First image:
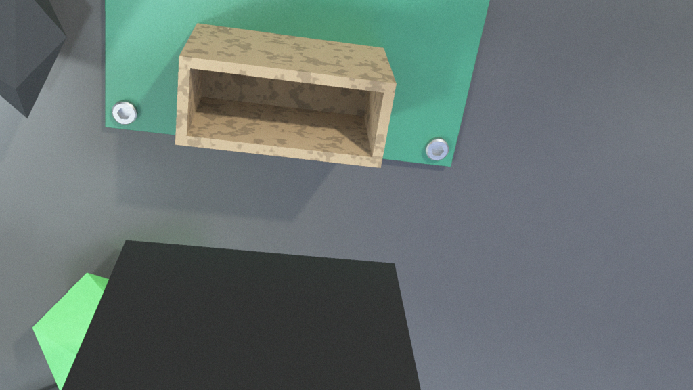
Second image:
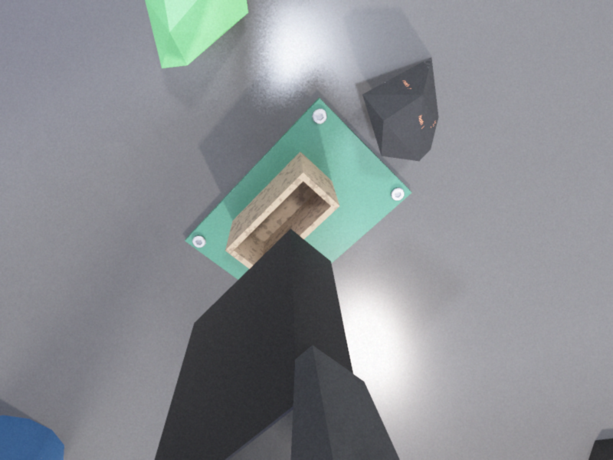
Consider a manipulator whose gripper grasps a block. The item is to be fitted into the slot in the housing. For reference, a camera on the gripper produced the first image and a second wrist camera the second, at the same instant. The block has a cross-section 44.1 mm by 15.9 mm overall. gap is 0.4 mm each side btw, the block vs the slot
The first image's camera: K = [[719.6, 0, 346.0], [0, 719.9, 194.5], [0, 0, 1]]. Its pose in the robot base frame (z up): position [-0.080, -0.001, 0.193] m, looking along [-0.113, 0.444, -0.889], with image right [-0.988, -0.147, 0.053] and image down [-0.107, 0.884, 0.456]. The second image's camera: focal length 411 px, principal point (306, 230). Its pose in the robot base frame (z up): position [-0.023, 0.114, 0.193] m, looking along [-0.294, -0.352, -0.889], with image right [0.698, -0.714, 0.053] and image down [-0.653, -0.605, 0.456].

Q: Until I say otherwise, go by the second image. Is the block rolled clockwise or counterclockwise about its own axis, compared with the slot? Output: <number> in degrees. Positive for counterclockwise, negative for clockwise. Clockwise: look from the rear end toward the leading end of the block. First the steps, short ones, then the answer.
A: Across its leading end, its midline runs from (239, 277) to (280, 306)
Matched to the slot, that would run from (240, 277) to (280, 306)
So it's rolled about 1° counterclockwise
=> 1

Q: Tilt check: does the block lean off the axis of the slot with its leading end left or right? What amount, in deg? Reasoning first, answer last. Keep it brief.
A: Leading end at (260, 292)
50 mm back along its center line: (248, 446)
If it were straight, that would be at (248, 446)
The difference has a component of 0.0 px right
At about 5.24 px/mm, that's 0.0 / 5.24 = 0.0 mm
Its rear end leans asin(0.0 / 50) = 0° that way
=> 0 degrees

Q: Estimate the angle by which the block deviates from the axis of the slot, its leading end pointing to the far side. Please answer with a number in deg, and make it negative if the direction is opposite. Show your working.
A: If it were straight, the block would be seen about 36° from end-on
It's seen about 36° from end-on
Its rear end leans 36 - 36 = 0°
=> 0

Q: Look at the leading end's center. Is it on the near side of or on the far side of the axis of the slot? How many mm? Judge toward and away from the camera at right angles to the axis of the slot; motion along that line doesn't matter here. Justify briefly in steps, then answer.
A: The second image: leading end at (260, 292), slot at (281, 228)
The first image: leading end at (259, 291), slot at (284, 114)
Let g be the gap along the axis, d the offset away from the second image's camera, and s the offset to the right in the second image
s ≈ -6.5 mm
In the second image it looks 19.2 mm out along the axis: 0.45 g + 0.89 d + 0.04 s = 19.2
In the first image it looks 30.0 mm out along the axis: 0.36 g - 0.57 d - 0.74 s = 30.0
Solving: g = 58.1 mm, d = -7.5 mm
=> Near side, 7.5 mm

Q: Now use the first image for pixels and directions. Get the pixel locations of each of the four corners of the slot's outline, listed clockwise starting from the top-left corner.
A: (190, 68), (383, 92), (372, 157), (186, 135)

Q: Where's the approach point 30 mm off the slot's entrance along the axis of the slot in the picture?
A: (280, 168)

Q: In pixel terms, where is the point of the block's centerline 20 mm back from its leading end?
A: (251, 370)

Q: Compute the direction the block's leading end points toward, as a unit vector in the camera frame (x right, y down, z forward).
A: [-0.05, -0.46, 0.89]

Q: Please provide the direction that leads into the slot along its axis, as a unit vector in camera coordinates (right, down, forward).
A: [-0.05, -0.46, 0.89]

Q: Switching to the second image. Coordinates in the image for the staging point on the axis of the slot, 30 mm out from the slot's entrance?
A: (281, 265)

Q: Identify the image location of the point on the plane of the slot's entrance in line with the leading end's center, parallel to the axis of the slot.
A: (266, 211)

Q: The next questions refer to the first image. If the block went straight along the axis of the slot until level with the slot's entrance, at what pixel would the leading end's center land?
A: (272, 152)
